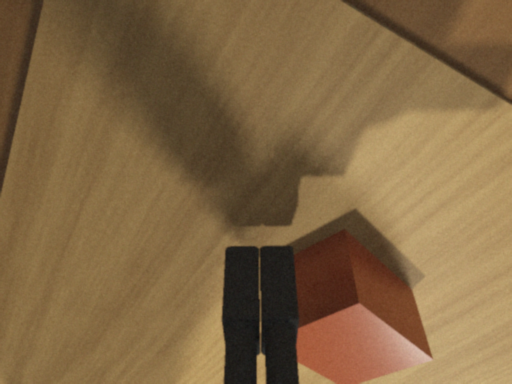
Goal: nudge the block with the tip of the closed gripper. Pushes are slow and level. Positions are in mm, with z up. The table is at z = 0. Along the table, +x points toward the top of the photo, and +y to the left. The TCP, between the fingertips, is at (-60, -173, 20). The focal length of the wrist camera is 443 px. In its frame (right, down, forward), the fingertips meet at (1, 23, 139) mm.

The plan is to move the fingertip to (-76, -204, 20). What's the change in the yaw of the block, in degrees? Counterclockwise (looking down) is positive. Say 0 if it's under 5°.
-27
